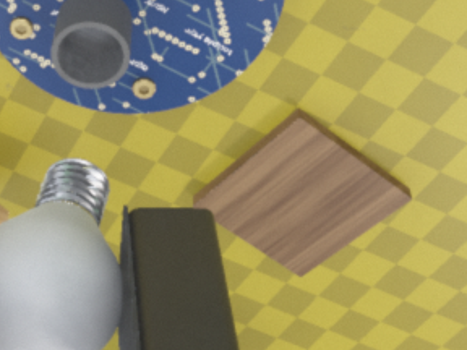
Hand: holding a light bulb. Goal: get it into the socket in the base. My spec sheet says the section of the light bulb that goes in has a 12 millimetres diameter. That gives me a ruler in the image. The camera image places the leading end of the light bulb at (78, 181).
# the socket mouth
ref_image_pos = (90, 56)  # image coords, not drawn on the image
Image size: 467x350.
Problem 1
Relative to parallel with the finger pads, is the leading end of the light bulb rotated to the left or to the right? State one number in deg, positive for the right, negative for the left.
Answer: 13.0
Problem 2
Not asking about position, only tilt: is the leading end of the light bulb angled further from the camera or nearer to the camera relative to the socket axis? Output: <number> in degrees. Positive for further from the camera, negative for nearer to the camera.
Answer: -2.2
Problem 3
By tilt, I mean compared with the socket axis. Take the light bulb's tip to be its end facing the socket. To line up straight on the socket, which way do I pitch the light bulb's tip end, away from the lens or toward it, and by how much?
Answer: Away from the lens, 2.2°
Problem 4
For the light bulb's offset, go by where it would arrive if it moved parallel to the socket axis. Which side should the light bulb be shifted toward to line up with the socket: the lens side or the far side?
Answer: the lens side
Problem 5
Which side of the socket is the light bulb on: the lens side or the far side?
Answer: the far side
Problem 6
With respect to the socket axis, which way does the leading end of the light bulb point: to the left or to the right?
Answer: Right
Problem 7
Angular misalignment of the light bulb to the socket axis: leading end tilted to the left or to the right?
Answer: Right
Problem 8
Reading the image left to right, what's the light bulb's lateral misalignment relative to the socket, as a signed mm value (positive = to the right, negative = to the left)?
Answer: +0.7 mm
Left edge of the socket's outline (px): (57, 52)
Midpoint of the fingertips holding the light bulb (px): (43, 256)
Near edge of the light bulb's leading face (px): (81, 157)
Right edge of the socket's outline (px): (123, 60)
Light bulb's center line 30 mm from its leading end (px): (38, 306)
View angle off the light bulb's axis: 43.3°
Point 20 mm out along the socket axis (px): (82, 114)
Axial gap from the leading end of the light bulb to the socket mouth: 35.0 mm
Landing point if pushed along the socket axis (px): (91, 71)
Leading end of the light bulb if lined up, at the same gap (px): (76, 165)
